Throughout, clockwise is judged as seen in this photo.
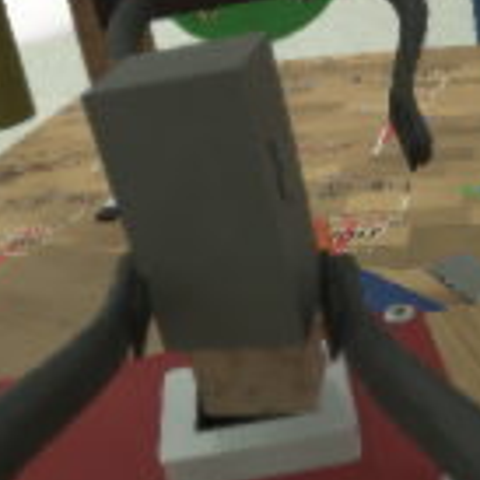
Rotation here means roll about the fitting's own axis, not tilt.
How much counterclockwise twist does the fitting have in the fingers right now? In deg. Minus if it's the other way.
-14.5

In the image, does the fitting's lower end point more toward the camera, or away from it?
away

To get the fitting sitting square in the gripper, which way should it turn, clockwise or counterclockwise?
counterclockwise
